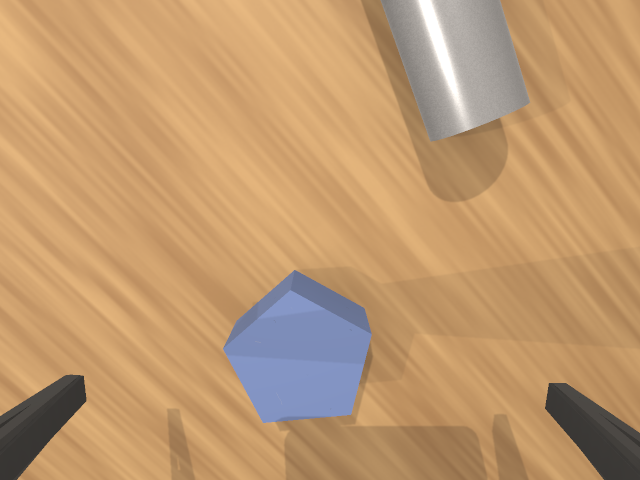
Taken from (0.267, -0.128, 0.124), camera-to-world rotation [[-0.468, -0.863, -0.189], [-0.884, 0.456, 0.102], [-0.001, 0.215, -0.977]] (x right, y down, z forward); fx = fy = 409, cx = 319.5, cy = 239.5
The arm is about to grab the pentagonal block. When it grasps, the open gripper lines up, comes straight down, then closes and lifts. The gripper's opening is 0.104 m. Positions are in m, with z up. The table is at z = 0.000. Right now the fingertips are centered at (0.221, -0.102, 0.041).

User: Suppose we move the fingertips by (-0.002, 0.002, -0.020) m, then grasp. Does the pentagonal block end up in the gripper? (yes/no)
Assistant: no
